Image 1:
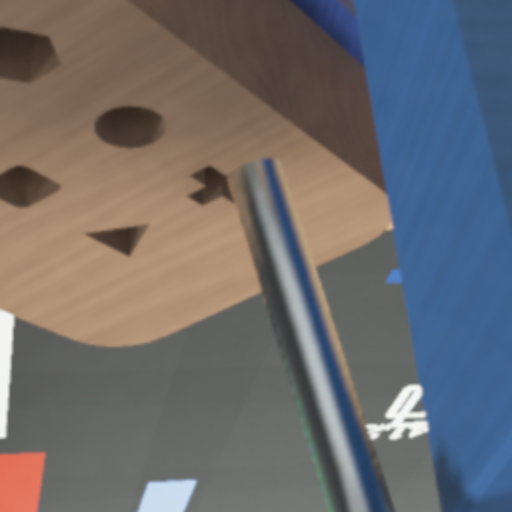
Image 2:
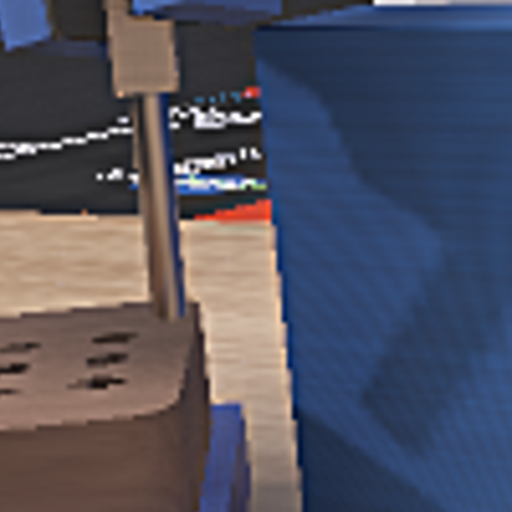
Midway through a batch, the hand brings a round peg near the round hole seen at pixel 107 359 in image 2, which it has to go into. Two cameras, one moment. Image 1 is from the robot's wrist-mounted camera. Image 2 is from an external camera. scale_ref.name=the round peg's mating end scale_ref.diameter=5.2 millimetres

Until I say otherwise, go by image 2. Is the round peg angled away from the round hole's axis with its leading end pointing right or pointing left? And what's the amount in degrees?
0.7° left
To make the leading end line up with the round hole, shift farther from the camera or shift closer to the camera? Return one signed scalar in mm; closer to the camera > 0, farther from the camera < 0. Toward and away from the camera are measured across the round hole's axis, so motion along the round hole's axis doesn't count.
-7
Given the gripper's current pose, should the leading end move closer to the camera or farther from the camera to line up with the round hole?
farther
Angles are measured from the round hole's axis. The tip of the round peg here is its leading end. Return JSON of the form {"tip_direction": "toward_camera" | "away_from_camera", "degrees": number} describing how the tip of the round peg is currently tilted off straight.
{"tip_direction": "away_from_camera", "degrees": 17.9}
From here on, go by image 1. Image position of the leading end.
(254, 170)
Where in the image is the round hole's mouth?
(130, 127)
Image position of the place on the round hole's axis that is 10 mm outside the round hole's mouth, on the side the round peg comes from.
(129, 213)
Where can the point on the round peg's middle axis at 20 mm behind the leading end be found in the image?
(318, 375)
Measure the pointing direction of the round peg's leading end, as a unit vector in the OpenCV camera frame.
[-0.35, -0.85, 0.40]
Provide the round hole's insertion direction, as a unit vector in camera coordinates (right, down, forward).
[-0.17, -0.76, 0.63]
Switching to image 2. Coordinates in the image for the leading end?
(169, 310)
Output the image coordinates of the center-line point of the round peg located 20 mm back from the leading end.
(157, 184)
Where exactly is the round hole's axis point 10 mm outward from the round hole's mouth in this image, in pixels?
(99, 292)
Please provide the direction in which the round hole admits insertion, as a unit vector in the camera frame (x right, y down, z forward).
[0.12, 0.96, 0.25]
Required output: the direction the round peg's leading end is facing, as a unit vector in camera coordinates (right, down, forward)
[0.09, 0.84, 0.54]
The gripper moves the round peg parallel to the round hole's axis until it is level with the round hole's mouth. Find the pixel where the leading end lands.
(175, 361)
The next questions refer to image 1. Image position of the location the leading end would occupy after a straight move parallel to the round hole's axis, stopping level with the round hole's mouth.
(249, 109)
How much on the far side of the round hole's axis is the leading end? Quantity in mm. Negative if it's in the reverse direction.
-2
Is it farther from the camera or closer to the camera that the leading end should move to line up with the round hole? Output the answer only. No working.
farther
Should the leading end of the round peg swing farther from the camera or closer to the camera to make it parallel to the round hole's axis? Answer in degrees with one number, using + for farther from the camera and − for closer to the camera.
+12.3
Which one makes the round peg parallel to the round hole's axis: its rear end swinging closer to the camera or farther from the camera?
closer
